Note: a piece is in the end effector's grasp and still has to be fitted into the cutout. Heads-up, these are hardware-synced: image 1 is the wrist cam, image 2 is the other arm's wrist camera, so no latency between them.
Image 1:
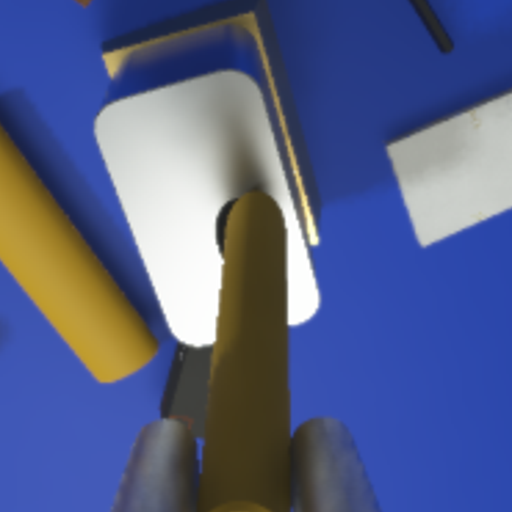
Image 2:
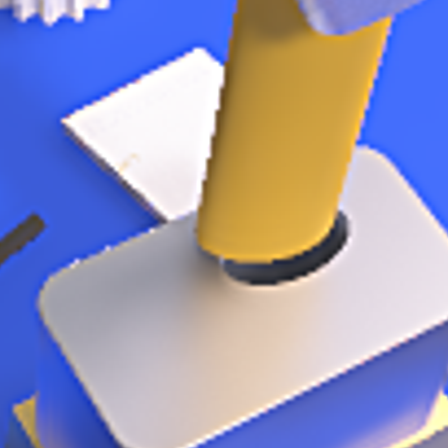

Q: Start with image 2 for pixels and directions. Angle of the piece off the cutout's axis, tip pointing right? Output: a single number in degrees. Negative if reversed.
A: -1.8
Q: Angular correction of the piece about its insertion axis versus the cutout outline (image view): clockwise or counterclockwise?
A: counterclockwise
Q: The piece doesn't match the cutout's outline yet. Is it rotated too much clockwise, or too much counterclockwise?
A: It's rotated too much clockwise.
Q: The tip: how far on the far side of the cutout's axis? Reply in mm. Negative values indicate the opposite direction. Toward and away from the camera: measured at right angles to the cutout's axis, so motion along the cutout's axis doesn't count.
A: 0.5
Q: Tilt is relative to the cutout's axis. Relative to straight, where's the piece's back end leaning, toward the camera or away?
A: It's leaning toward the camera.
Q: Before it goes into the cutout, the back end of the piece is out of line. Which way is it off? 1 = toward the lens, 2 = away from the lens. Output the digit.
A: 1
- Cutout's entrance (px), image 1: [247, 243]
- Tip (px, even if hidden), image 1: [256, 235]
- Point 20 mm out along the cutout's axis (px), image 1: [248, 284]
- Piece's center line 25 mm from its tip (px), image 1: [254, 289]
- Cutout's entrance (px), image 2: [285, 242]
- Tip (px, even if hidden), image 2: [263, 227]
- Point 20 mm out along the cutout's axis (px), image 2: [298, 176]
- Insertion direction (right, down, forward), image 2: [-0.11, 0.64, 0.76]
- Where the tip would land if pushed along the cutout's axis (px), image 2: [261, 236]
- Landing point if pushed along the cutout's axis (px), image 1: [256, 229]
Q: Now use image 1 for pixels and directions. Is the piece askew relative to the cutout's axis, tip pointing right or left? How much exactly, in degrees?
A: Right, 2.7°
